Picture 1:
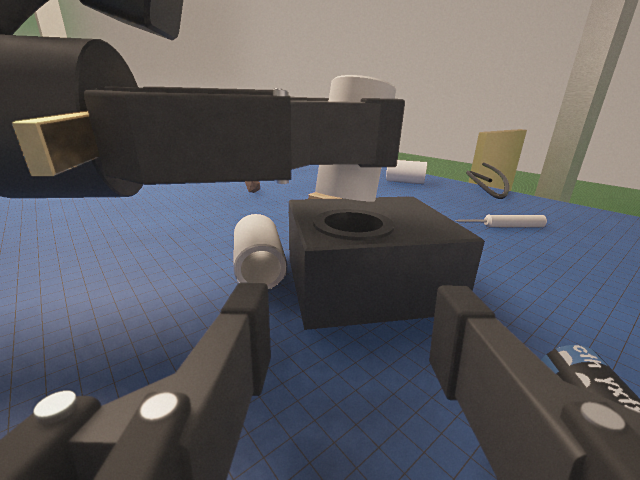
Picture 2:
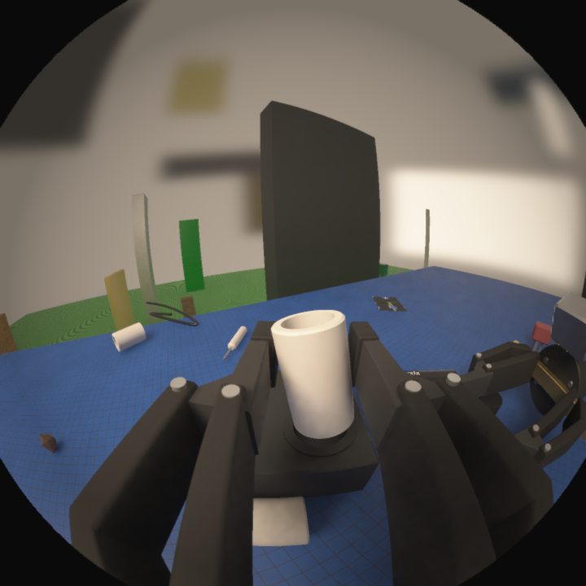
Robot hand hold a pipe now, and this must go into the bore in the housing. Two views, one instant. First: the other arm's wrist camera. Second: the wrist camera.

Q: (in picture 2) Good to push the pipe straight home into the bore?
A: No. Tilt the pipe's top 10 degrees to the right and 7 degrees nearer to the camera, pivoting on its tip. Move the pipe 1.3 mm to the left and 5.0 mm further from the camera. Then guide it straight in.

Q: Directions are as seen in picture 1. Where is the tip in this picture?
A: (345,195)

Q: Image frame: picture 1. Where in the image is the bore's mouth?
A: (353,221)

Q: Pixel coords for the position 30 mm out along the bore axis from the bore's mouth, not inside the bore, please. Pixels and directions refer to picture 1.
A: (357,160)

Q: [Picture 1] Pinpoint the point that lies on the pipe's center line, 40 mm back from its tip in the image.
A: (360,107)

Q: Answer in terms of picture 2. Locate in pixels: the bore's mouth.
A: (320,424)

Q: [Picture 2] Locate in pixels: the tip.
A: (323,416)

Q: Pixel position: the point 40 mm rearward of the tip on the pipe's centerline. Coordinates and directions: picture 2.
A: (311,342)

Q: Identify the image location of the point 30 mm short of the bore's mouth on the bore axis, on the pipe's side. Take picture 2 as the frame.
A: (323,385)

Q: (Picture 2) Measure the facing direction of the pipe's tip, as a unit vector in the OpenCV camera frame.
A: [0.18, 0.98, 0.13]

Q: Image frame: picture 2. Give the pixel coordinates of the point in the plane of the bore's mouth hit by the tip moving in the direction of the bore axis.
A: (322,432)

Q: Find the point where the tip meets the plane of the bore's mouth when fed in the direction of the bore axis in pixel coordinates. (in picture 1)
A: (343,222)
